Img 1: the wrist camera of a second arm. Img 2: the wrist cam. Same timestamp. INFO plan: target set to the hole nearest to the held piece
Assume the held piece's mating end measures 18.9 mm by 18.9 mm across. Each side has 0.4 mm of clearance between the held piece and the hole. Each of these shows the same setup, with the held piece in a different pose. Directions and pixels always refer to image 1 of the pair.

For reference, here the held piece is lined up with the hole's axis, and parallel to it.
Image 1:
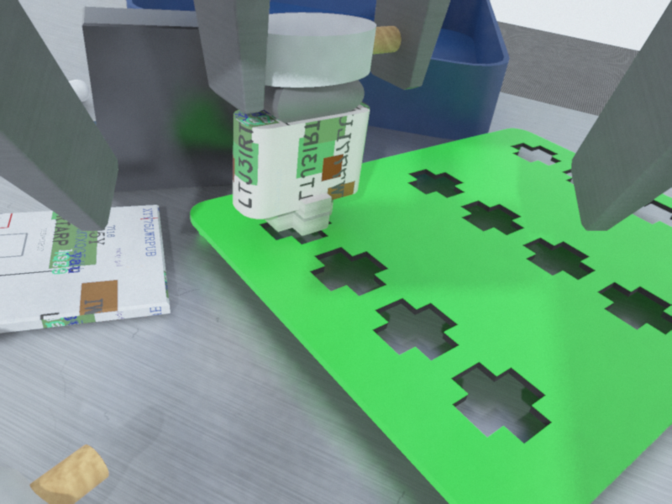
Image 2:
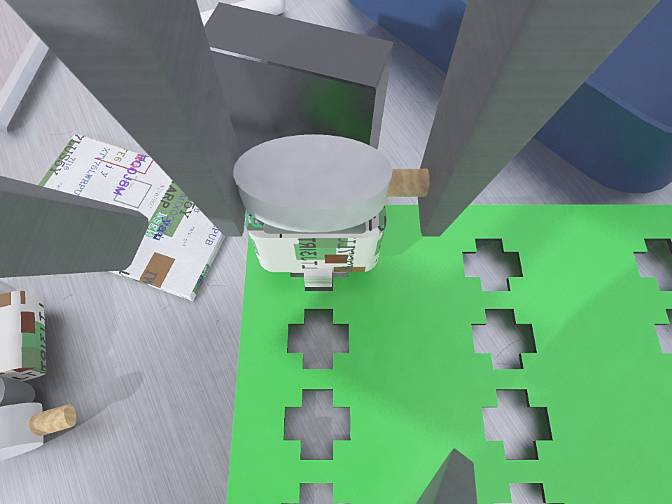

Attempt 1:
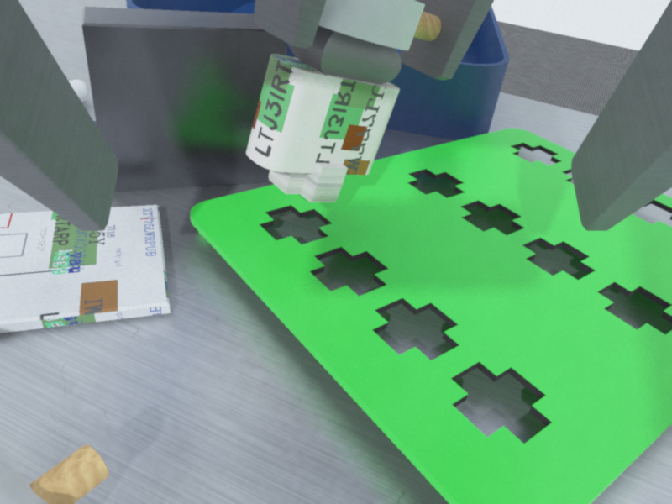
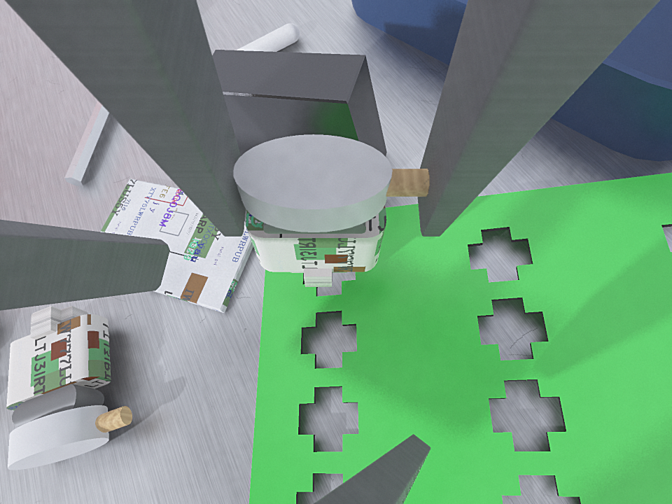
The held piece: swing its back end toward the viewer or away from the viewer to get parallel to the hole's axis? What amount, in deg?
8° toward
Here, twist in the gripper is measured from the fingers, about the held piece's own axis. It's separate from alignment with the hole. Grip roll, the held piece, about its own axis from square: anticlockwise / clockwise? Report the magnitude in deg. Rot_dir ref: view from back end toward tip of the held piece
0°
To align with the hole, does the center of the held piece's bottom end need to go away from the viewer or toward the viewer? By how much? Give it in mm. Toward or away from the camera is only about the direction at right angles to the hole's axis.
1.9 mm away
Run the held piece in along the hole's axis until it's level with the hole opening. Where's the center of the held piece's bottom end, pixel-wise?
x=300, y=227

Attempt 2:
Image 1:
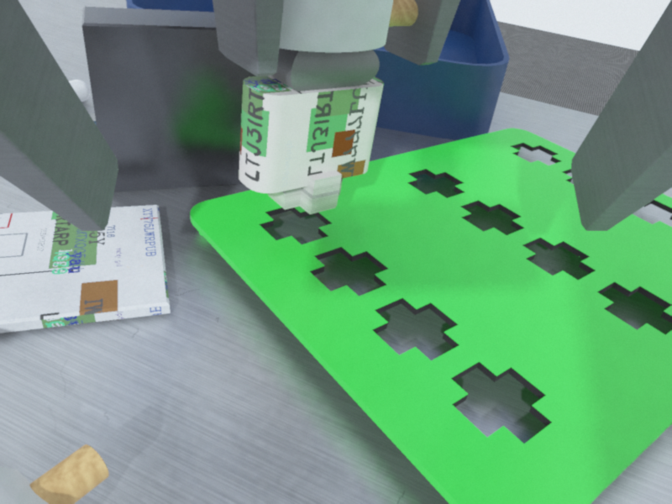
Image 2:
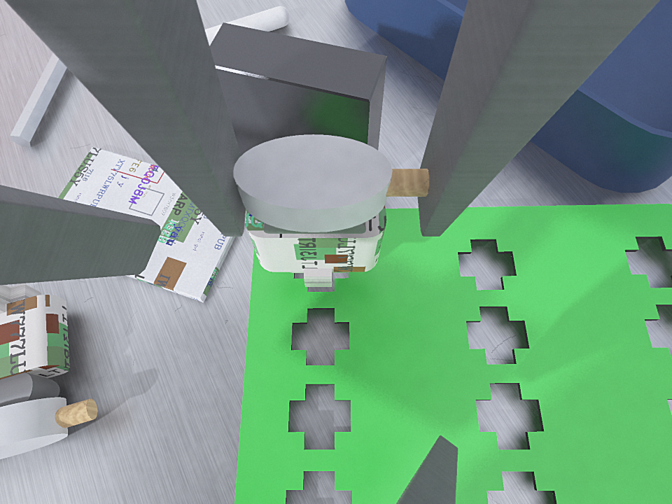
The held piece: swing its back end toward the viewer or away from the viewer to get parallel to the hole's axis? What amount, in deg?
1° toward
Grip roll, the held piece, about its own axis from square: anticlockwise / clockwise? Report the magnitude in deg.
0°
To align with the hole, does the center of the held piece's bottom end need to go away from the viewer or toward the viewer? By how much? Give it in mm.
2.2 mm away
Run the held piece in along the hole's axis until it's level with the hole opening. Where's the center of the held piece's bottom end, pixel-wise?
x=300, y=228

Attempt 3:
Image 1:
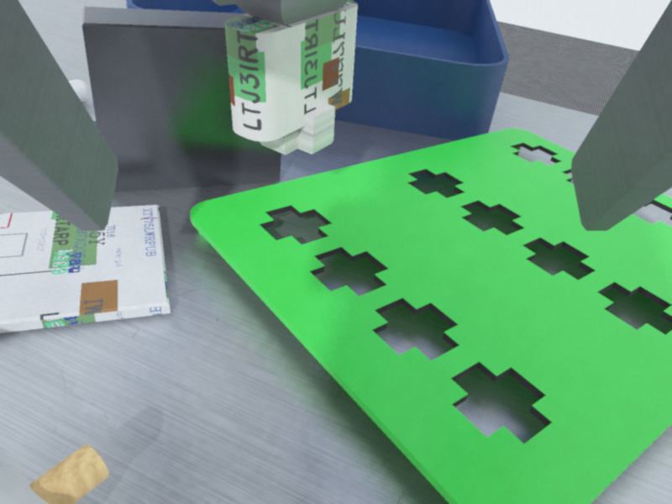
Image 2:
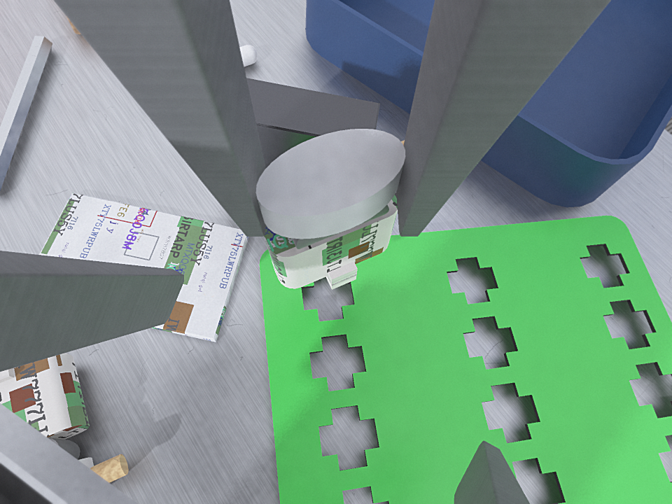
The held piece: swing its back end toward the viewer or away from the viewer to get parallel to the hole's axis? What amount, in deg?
3° away
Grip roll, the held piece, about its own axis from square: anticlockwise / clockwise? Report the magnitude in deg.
24° anticlockwise
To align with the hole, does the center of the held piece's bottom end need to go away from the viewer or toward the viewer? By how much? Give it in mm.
2.6 mm toward
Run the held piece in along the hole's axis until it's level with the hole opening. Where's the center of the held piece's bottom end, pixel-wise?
x=290, y=218
